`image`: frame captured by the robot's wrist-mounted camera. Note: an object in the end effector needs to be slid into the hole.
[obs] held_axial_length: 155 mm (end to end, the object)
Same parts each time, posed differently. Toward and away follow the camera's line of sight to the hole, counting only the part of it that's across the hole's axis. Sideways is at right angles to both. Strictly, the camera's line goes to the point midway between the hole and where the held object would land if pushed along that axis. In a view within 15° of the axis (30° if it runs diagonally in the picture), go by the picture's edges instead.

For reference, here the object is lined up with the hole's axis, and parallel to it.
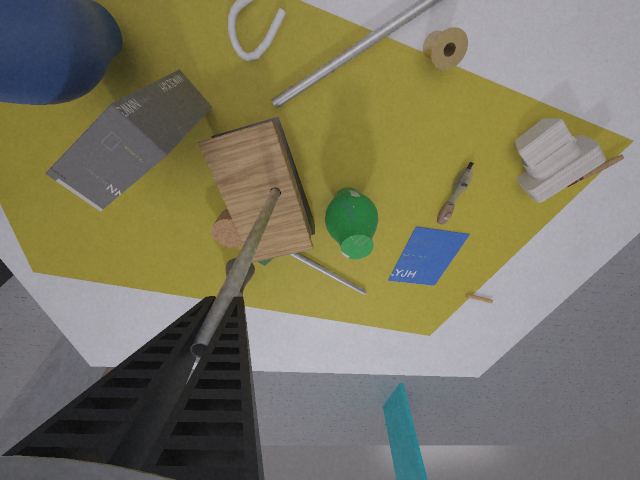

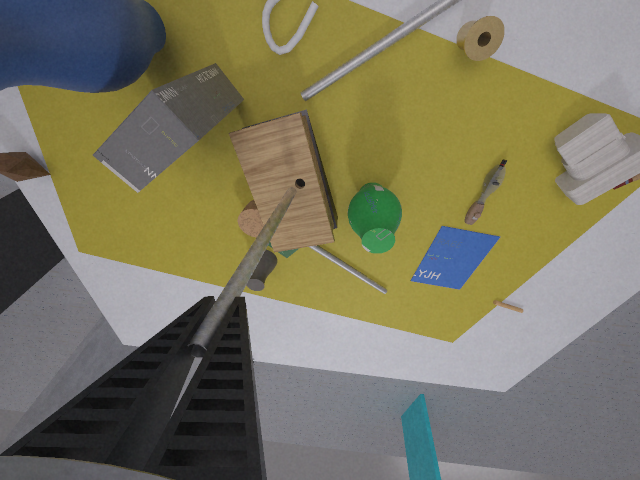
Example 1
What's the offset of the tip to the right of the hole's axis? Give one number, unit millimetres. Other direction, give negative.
-5.0
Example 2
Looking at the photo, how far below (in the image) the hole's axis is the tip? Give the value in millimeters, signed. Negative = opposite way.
3.6
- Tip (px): [291, 191]
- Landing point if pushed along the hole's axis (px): [294, 187]
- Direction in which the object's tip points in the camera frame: [0.12, -0.49, 0.86]

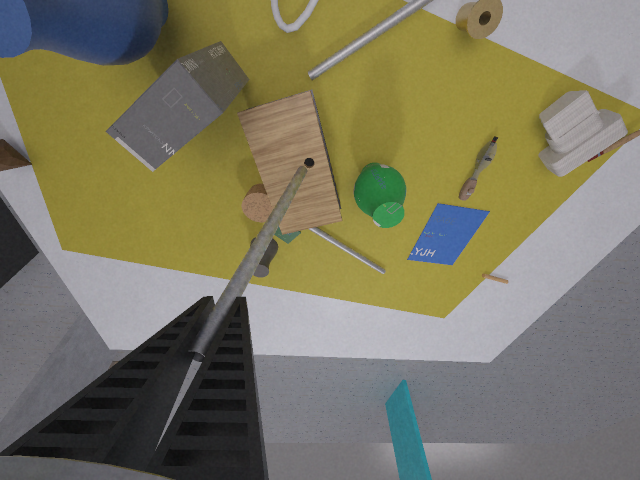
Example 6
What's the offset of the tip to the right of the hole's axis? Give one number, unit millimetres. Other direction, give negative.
-4.0
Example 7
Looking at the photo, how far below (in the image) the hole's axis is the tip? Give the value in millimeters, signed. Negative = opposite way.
0.0
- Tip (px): [302, 170]
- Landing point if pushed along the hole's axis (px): [304, 162]
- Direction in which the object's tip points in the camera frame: [0.18, -0.60, 0.78]

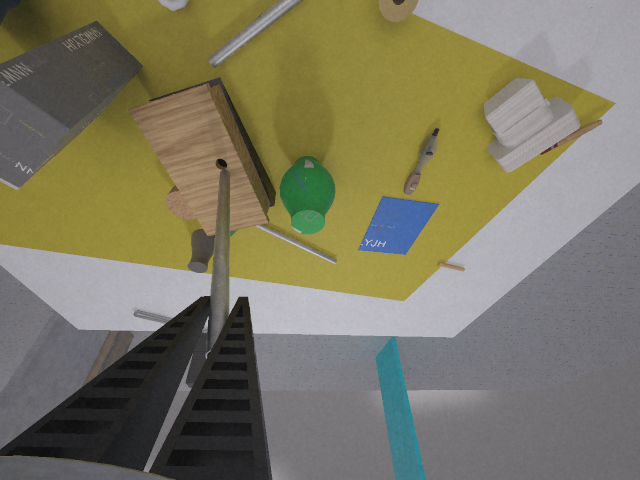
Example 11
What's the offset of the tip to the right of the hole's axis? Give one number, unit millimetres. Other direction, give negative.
2.4
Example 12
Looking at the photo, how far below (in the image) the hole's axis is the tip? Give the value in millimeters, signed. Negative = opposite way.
6.7
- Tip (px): [225, 174]
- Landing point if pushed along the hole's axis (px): [226, 172]
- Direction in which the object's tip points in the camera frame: [-0.25, -0.58, 0.77]
